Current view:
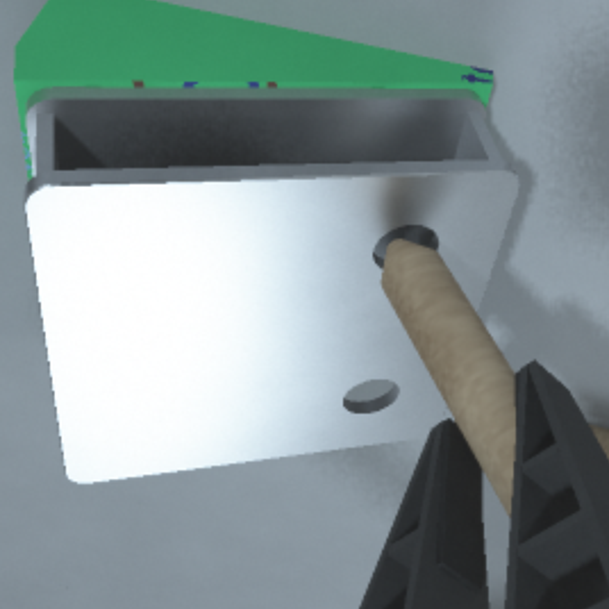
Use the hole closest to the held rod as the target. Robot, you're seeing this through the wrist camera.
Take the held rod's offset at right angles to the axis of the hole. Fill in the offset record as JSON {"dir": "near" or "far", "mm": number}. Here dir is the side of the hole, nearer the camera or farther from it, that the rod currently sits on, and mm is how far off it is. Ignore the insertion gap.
{"dir": "near", "mm": 3}

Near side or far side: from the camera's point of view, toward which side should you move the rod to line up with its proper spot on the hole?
Far side

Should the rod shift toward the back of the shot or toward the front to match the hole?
Toward the back

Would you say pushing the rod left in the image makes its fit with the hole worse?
Yes

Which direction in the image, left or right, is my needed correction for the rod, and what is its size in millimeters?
Right, 2 mm

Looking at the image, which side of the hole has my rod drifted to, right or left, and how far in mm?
Left, 2 mm

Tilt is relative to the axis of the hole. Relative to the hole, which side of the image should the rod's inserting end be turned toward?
Right
